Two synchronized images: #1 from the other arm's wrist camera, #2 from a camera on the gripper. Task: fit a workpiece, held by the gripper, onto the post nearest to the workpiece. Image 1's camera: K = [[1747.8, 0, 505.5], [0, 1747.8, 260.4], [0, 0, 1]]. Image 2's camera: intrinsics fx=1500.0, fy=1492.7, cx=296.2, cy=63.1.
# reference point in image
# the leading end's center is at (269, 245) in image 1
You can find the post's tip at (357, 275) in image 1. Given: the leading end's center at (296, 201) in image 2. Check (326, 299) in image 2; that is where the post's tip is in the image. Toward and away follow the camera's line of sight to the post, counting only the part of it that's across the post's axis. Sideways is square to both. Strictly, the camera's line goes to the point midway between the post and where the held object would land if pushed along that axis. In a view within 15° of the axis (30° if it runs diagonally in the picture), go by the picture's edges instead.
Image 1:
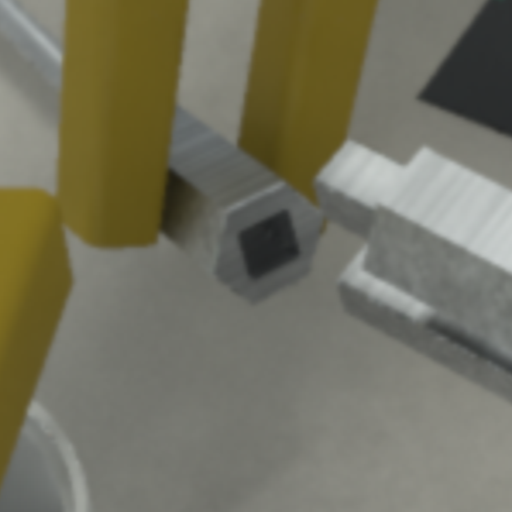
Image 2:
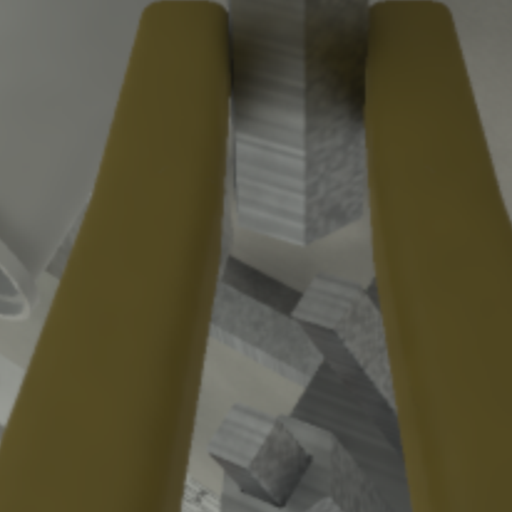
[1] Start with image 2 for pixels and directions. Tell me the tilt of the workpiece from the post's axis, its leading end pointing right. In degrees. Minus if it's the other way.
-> -26

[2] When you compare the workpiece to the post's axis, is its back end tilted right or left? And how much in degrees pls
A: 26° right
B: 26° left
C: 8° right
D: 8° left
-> A

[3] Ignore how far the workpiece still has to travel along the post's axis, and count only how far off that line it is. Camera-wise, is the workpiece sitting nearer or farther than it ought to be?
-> farther

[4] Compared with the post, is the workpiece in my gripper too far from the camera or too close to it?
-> It's too far from the camera.

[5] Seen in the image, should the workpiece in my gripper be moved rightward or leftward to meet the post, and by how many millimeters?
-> Leftward, 3.7 mm

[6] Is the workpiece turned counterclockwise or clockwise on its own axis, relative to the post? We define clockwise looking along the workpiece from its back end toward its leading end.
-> counterclockwise

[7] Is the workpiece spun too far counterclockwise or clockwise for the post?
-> Counterclockwise
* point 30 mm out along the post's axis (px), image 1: (143, 159)
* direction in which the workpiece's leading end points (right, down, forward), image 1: [0.59, 0.39, -0.71]
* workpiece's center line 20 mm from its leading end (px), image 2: (296, 48)
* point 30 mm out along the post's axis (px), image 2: (201, 129)
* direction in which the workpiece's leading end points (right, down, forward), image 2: [0.00, 0.82, 0.58]
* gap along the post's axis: 1.29 cm
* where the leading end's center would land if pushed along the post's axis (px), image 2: (345, 270)
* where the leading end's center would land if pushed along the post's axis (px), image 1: (362, 295)

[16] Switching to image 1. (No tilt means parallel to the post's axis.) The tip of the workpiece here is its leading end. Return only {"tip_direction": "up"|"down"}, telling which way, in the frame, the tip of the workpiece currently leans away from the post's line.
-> {"tip_direction": "down"}

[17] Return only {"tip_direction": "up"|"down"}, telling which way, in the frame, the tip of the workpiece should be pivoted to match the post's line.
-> {"tip_direction": "up"}

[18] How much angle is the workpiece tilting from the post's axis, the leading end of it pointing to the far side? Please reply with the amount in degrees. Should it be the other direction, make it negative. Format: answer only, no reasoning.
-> -26

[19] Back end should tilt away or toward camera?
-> toward
